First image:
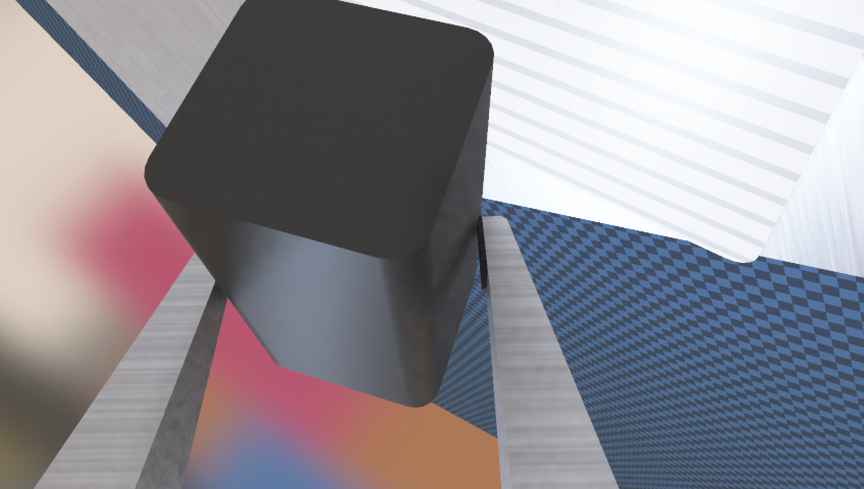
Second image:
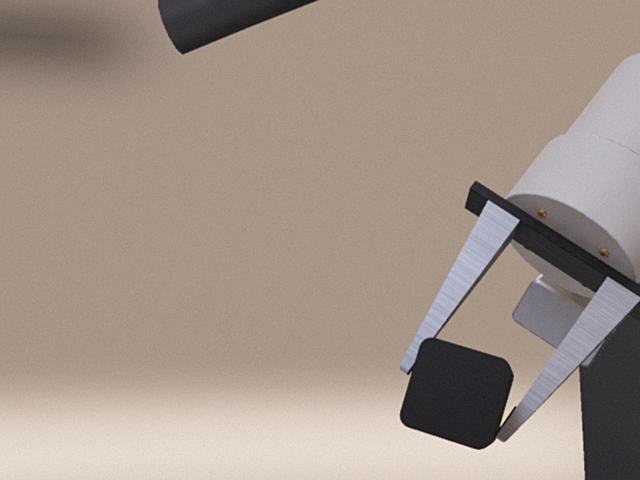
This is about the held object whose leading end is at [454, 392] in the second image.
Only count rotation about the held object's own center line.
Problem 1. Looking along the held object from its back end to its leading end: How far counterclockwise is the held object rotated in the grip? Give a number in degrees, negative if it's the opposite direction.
-18
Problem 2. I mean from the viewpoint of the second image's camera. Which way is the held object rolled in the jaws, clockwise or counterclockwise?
Counterclockwise
